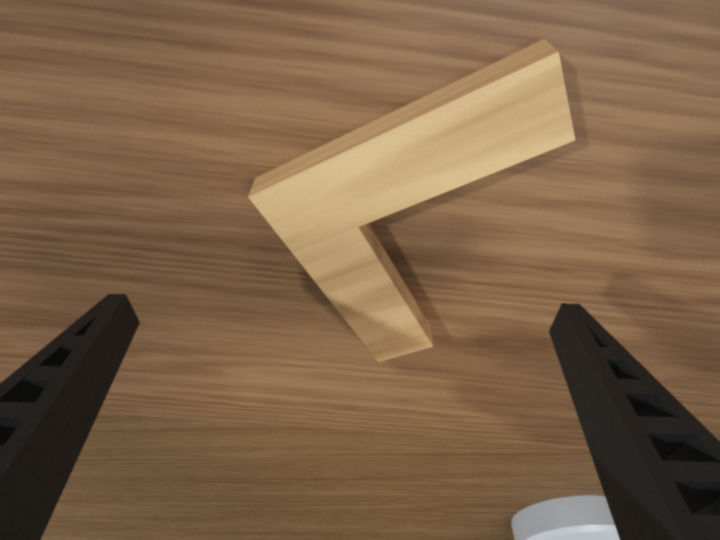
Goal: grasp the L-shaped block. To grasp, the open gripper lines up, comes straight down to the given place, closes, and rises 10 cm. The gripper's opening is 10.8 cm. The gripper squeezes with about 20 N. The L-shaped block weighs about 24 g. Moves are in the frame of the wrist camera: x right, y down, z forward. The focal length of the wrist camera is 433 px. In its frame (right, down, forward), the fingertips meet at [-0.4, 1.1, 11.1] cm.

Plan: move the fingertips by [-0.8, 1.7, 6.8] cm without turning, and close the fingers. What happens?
It's held firmly, and lifts cleanly.

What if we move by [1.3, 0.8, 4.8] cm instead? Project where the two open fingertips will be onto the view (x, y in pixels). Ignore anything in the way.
[236, 319] and [532, 325]
